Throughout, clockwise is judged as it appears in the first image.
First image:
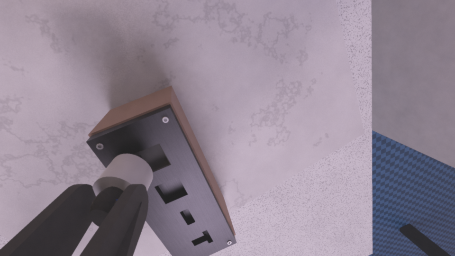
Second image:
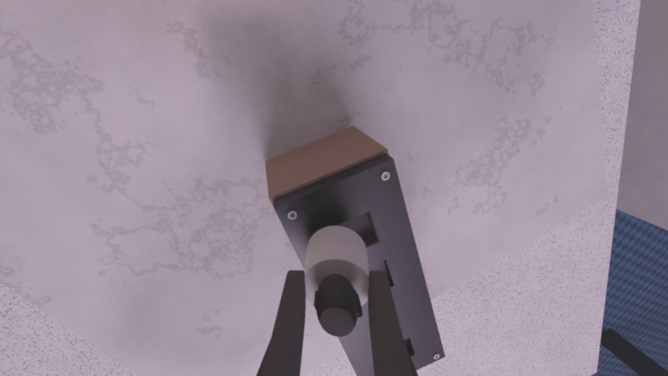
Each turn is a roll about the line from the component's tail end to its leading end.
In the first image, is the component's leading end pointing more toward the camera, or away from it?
away

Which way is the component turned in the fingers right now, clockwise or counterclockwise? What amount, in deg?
18° counterclockwise

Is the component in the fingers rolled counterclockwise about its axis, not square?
yes
